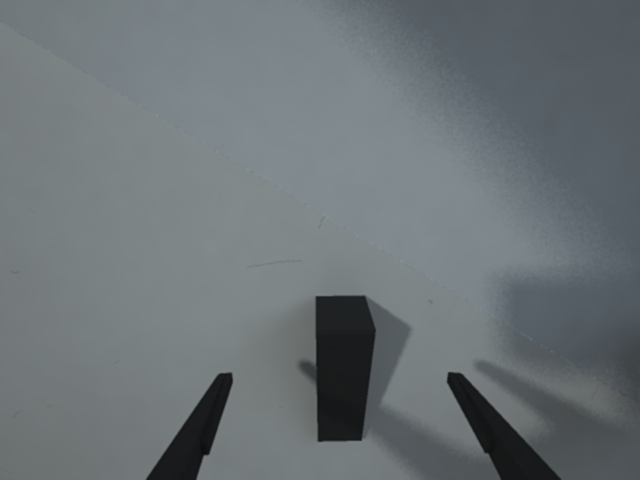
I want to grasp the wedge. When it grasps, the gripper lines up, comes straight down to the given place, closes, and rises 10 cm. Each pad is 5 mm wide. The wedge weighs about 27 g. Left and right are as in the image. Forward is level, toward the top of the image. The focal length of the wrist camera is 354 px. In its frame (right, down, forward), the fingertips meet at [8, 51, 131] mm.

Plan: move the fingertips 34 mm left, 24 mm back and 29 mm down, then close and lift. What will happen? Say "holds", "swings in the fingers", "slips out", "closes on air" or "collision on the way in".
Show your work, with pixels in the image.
Open fingertips: [176, 381] and [346, 381]
Their height above the table: 7 mm
Way in: a finger hits the wedge at [349, 391].
Answer: collision on the way in

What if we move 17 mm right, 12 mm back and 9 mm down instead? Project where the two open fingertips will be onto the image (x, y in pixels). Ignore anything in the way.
[282, 387] and [476, 386]

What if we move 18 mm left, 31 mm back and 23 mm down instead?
[208, 401] and [382, 401]

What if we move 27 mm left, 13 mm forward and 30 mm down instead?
[183, 308] and [363, 308]

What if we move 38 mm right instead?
[335, 376] and [547, 375]

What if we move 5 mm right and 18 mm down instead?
[254, 348] and [443, 347]

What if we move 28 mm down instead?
[247, 335] and [424, 335]
